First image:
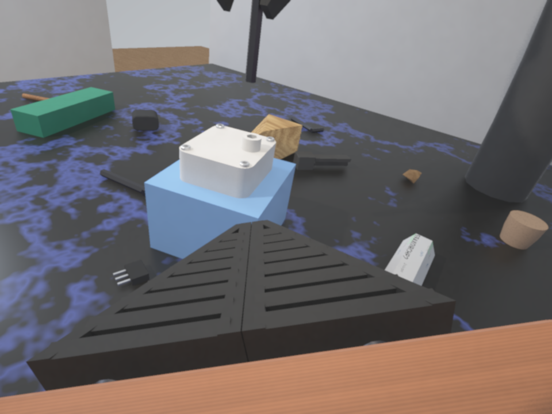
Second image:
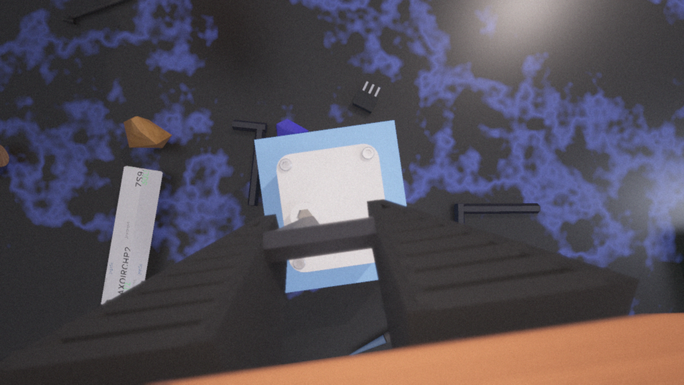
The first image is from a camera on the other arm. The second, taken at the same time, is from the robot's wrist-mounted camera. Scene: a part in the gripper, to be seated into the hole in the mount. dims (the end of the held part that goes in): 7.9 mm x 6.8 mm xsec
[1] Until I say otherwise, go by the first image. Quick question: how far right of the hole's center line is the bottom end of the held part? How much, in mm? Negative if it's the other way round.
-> -5

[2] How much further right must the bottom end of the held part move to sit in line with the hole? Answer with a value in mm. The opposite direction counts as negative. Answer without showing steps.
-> 5

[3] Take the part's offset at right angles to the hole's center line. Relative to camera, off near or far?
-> Far

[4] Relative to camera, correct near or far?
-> Near
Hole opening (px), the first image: (251, 136)
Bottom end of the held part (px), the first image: (250, 81)
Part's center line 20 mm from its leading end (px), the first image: (253, 49)
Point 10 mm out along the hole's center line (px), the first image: (253, 123)
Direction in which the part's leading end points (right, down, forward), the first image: [-0.14, 0.82, 0.55]
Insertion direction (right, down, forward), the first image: [-0.14, 0.82, 0.55]
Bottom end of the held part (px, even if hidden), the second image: (310, 224)
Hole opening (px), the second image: (304, 216)
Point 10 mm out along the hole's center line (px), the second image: (302, 217)
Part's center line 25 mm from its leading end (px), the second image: (302, 230)
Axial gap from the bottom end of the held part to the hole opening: 37 mm
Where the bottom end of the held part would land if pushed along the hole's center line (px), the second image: (317, 219)
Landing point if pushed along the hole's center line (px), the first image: (245, 133)

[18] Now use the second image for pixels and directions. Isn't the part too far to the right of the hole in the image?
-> Yes

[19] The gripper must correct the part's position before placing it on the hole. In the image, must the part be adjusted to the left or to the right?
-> To the left
